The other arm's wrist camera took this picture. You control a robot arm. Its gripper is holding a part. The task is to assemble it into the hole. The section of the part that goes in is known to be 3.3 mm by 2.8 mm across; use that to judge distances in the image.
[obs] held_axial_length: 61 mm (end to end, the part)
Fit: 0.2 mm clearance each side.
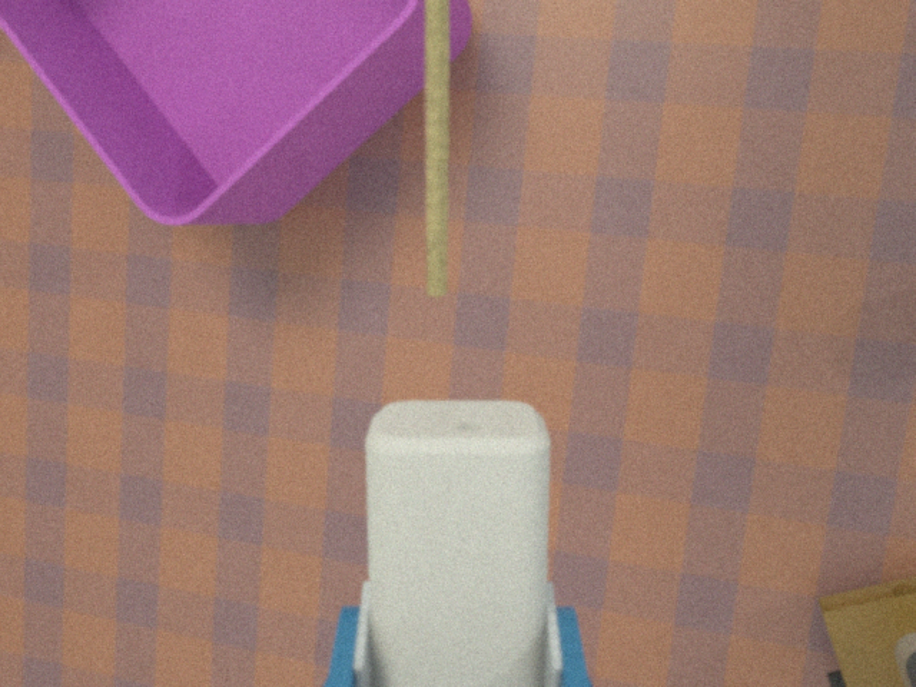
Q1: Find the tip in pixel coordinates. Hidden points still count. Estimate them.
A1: (436,292)
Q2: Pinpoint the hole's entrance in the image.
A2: (468,427)
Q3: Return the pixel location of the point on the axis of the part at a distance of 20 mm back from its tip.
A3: (436,159)
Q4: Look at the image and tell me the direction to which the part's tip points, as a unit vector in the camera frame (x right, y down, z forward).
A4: [-0.01, 0.85, 0.52]
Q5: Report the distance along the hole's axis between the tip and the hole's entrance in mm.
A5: 20 mm
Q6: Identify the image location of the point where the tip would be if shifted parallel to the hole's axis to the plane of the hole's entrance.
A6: (437,426)
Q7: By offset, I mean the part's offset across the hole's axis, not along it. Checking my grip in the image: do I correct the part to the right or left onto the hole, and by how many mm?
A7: Right, 5 mm
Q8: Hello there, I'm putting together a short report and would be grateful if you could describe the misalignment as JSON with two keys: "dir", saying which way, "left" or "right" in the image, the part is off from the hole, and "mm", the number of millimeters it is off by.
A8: {"dir": "left", "mm": 5}
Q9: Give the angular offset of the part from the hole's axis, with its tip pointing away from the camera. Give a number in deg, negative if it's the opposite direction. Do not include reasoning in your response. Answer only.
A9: 19
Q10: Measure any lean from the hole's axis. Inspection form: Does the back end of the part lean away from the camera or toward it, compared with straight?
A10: The back end leans 19° toward the camera.
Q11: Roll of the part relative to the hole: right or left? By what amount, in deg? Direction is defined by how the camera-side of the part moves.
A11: Can't tell exactly from this view: probably between 1° left and 29° right. I'd look again from closer, or from another side.
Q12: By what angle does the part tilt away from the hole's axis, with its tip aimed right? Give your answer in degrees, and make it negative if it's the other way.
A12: -1
